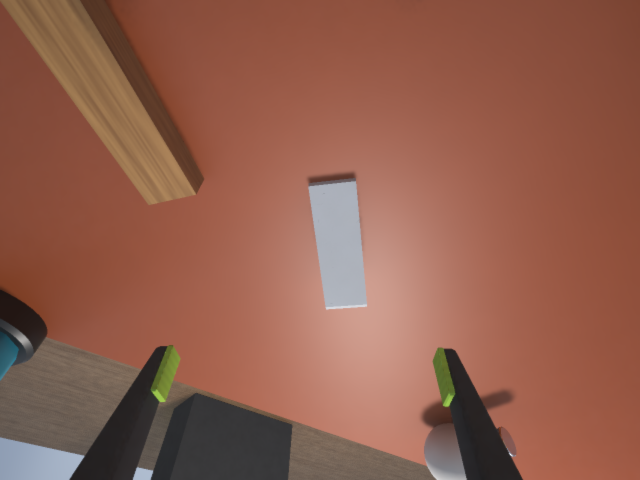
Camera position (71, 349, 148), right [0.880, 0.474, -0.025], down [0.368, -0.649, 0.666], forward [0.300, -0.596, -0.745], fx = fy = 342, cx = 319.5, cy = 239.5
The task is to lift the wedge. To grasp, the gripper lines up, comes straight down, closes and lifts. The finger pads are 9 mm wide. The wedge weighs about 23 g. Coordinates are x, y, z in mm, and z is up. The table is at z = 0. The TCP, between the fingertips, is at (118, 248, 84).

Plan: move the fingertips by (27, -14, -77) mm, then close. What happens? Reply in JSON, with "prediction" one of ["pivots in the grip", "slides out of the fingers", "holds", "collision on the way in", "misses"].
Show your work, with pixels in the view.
Open fingertips: (263, 253) and (424, 253)
Their height above the table: 7 mm
Way in: clear.
The fingers overlap it by 14 mm from their tips.
Width at the pads: 24 mm
Once gripped, the pads press on it about 5° from head-on.
Weight: about 23 g
Center of mass: (341, 255), 1 mm horizontally from the middle of where it's gripped
The pads can hold that.
Answer: {"prediction": "holds"}

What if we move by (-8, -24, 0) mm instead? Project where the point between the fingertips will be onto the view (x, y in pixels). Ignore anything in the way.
(257, 374)

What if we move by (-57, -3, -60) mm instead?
(194, 197)

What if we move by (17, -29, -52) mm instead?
(313, 296)
